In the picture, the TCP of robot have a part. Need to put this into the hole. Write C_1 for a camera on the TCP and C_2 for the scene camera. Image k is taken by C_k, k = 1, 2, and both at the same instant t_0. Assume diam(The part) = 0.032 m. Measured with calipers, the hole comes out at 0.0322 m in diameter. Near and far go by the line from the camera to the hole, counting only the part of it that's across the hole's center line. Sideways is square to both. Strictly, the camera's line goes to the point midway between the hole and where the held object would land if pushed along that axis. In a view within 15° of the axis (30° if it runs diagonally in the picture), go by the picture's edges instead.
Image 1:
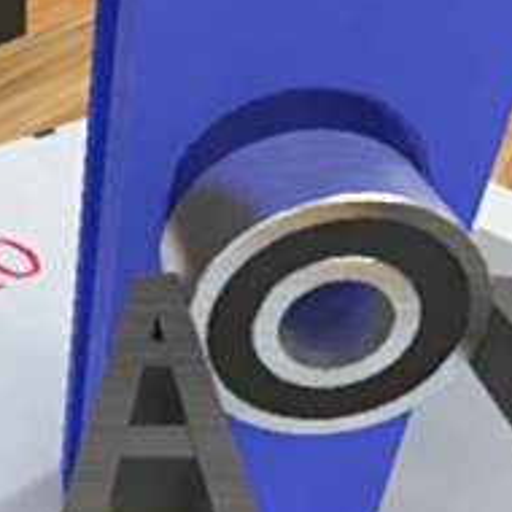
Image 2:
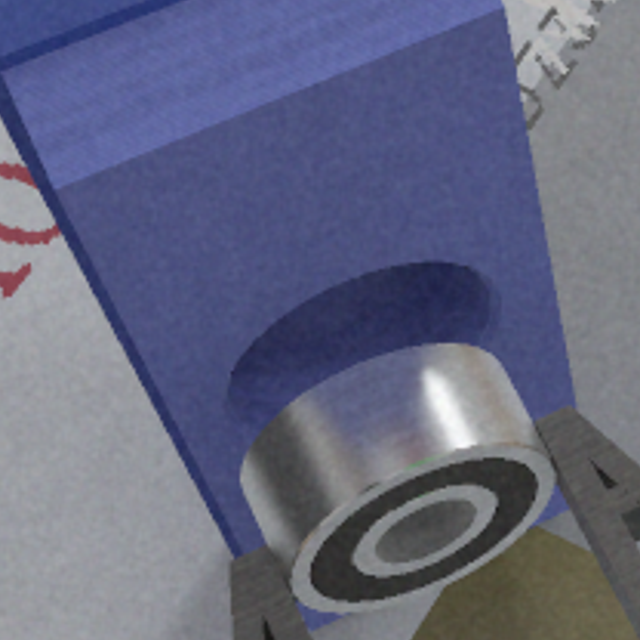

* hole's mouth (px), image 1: (293, 206)
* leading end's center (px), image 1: (295, 249)
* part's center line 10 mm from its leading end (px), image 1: (323, 302)
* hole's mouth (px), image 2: (365, 356)
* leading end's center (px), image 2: (376, 431)
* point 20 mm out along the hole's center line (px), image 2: (436, 495)
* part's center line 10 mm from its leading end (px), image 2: (411, 502)
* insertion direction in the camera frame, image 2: [-0.49, -0.78, 0.39]
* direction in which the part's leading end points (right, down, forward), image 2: [-0.49, -0.78, 0.39]
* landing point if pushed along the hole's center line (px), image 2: (344, 367)
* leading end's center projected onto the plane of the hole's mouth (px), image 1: (272, 207)
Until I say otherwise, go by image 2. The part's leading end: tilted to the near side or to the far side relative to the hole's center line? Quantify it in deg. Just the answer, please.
0°
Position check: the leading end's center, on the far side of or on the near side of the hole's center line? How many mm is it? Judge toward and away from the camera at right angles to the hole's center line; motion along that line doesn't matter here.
0.0 mm
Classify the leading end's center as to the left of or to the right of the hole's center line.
left
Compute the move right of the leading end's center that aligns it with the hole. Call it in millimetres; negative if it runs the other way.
2.7
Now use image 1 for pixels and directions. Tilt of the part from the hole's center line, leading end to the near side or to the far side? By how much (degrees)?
0°
